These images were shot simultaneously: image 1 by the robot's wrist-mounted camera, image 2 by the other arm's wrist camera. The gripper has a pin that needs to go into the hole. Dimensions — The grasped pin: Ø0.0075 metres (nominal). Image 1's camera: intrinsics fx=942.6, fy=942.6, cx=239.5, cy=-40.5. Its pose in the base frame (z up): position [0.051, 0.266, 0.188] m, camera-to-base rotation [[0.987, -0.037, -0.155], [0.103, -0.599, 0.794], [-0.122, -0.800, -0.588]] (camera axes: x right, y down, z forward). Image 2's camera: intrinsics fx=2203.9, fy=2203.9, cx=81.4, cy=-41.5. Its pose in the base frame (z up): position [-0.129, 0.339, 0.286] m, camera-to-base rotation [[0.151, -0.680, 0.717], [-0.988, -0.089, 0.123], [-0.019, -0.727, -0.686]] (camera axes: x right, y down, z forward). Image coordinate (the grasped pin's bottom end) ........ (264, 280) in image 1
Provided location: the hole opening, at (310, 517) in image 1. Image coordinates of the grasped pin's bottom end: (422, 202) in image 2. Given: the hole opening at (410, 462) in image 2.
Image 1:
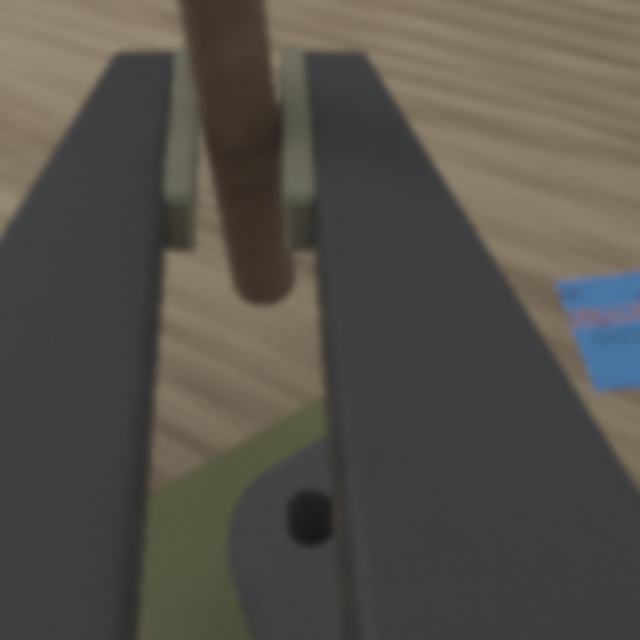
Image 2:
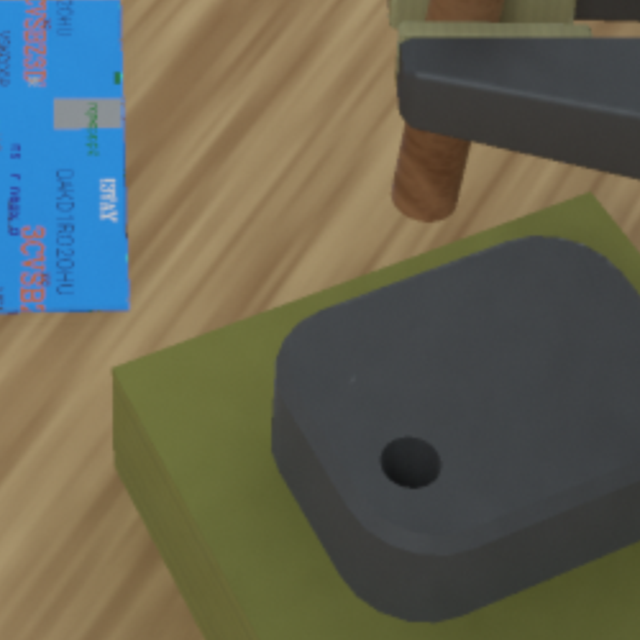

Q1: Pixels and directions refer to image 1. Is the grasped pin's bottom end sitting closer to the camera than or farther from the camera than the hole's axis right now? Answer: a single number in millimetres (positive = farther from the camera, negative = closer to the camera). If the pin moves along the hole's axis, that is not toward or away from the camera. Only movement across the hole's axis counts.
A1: 3

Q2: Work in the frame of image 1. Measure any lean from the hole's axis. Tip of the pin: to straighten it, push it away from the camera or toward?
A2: Toward

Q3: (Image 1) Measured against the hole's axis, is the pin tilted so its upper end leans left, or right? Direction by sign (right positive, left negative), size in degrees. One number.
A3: 1

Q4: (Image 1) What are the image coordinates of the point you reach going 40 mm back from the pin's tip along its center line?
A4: (225, 27)

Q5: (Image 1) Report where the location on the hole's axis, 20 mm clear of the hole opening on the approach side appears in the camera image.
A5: (298, 448)

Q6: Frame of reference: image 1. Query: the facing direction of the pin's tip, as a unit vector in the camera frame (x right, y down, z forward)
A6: [0.10, 0.77, 0.63]

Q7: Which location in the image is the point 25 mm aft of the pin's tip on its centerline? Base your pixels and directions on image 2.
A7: (457, 44)

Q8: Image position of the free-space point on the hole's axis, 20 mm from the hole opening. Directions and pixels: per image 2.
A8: (424, 369)

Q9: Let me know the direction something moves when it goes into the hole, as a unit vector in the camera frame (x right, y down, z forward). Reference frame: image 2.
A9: [0.02, 0.73, 0.69]

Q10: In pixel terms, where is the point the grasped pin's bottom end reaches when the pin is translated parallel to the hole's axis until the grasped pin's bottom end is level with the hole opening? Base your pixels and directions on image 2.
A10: (387, 468)

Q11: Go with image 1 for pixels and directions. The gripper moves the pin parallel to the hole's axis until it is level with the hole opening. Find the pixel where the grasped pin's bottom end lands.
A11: (302, 495)

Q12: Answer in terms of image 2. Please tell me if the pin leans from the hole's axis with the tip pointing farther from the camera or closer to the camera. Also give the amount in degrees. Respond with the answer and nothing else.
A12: closer, 2°

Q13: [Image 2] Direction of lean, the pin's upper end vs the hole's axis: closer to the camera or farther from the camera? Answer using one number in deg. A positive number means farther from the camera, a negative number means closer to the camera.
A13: 2

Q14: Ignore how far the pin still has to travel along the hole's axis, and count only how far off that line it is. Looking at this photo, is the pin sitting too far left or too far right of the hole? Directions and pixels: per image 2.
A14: It's sitting too far left.

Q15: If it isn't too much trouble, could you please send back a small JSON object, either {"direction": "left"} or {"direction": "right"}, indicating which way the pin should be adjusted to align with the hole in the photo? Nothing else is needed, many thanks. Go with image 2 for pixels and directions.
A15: {"direction": "right"}
